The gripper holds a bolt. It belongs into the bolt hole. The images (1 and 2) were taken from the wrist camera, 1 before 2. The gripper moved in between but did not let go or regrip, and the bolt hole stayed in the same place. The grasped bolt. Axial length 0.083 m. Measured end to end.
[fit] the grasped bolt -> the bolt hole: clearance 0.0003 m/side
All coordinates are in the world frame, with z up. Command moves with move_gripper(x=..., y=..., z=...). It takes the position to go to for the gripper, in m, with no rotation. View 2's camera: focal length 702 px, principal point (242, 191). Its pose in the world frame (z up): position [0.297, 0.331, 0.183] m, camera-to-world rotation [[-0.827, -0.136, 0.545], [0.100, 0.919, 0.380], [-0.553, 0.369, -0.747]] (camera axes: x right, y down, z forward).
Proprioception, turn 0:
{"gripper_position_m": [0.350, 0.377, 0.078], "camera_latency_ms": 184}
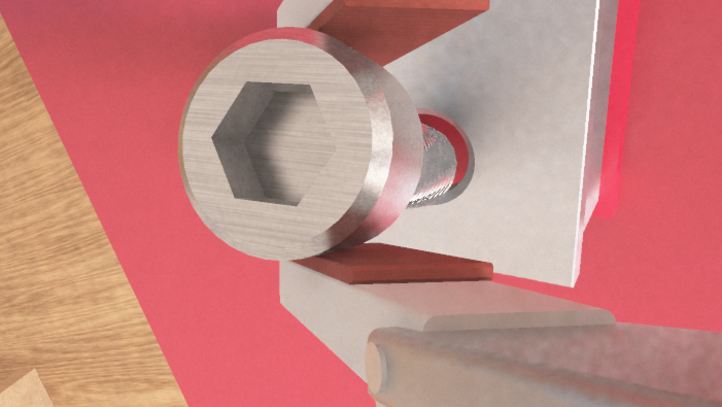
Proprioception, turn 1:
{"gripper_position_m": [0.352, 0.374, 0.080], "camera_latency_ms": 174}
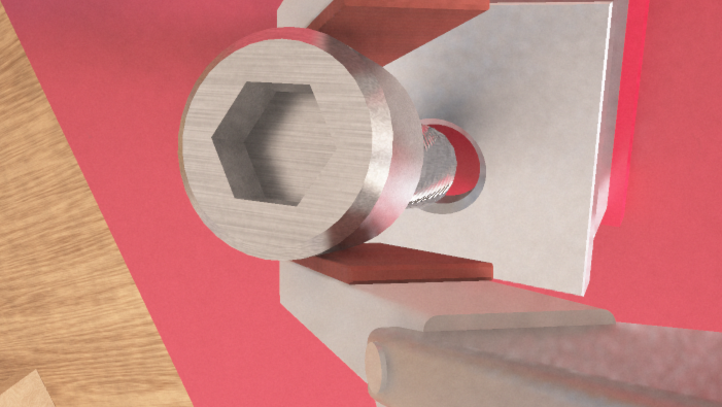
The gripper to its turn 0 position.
move_gripper(x=0.350, y=0.377, z=0.078)

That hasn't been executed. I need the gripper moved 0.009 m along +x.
move_gripper(x=0.361, y=0.374, z=0.080)
